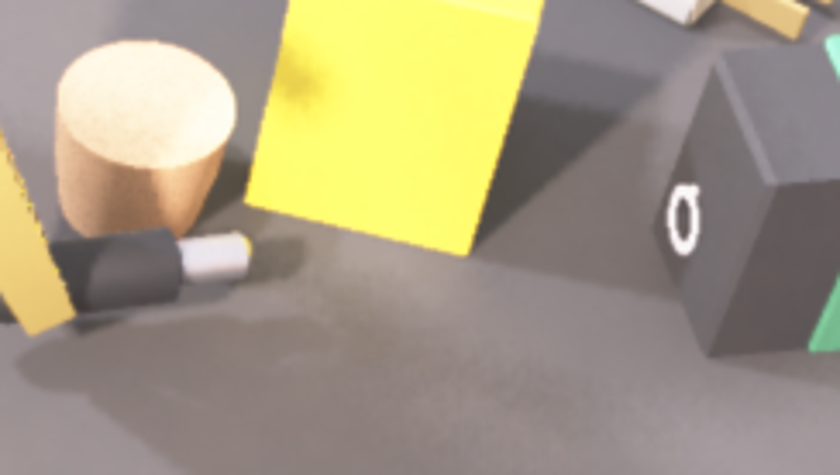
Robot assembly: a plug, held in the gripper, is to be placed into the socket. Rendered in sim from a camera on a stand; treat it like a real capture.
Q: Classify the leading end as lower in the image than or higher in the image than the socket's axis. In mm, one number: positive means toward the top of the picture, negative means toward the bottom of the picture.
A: 1
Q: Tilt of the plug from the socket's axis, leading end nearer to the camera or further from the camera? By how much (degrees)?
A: 3 deg further
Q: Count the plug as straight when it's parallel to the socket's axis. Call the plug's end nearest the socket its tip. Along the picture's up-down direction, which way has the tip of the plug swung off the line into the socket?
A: Upward
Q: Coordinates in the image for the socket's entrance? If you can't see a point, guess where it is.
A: (683, 219)
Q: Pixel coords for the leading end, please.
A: (246, 254)
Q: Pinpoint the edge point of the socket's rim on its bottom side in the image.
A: (684, 242)
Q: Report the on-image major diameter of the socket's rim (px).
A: 47
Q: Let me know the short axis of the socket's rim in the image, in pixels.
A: 19
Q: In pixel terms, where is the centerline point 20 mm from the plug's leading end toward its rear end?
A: (136, 269)
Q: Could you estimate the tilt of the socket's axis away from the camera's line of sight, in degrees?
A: 67
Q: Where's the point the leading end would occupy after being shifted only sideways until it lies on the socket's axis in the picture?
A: (244, 259)
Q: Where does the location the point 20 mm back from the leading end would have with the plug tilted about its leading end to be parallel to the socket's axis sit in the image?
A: (134, 264)
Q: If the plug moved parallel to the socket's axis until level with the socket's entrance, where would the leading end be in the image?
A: (685, 214)
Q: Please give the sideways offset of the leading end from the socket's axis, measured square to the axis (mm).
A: 1
